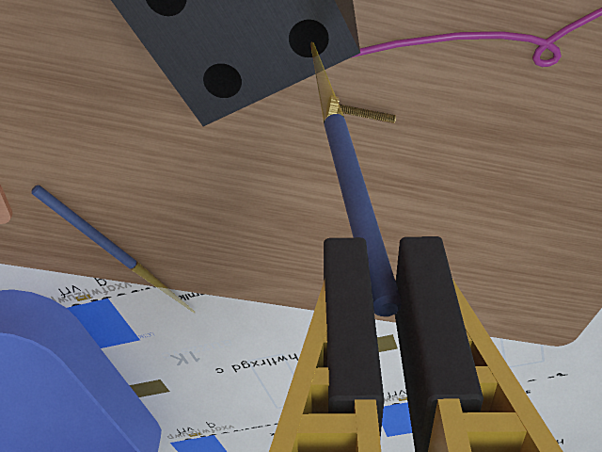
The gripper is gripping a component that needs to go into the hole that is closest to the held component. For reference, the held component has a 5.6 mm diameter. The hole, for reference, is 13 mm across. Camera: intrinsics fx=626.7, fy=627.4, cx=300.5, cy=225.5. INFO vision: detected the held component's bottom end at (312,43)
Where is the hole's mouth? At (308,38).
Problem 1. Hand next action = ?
Tilt the component's back end 6° to the left, pivoting on its tip. Then push it straight in.
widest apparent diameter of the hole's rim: 40 px
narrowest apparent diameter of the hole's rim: 38 px
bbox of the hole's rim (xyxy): [288, 19, 328, 57]
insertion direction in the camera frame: [0.00, -0.66, 0.75]
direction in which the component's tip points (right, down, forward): [-0.11, -0.64, 0.76]
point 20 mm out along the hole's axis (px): (309,68)
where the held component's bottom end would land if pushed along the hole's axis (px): (312,40)
